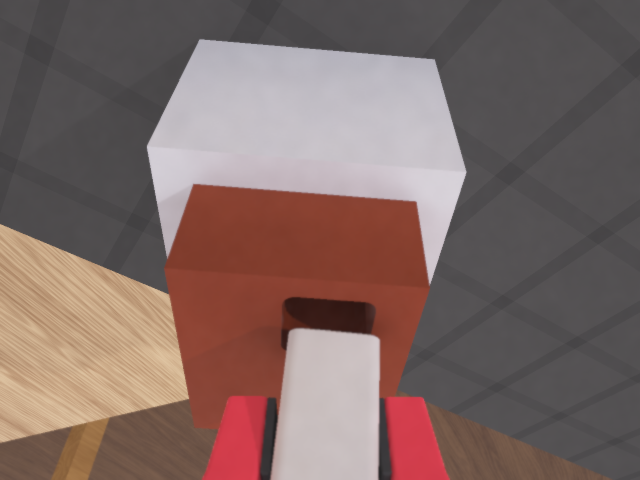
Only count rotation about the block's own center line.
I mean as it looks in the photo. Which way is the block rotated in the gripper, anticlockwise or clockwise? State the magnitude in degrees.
4° clockwise
